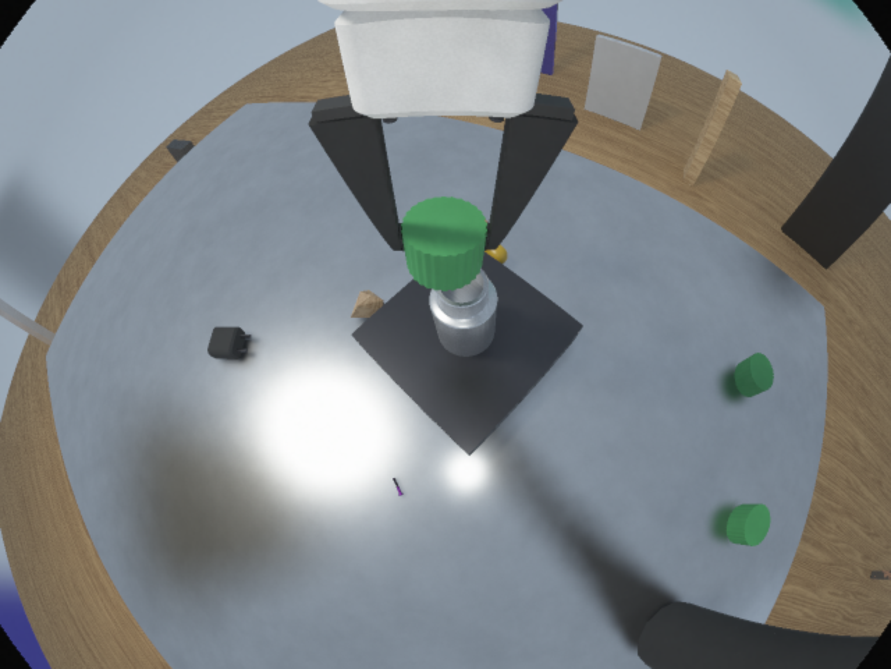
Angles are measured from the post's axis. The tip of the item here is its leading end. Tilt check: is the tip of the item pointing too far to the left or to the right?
left

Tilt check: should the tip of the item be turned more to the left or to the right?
right

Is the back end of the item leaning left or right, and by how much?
Right, 6°

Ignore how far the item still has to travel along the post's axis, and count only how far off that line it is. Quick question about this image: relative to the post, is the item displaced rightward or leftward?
It's displaced leftward.

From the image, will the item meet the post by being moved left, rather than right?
No

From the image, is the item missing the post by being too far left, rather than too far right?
Yes

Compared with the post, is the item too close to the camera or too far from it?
Too close

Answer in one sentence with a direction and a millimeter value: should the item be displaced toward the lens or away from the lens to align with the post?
It should be displaced 6 mm away from the lens.
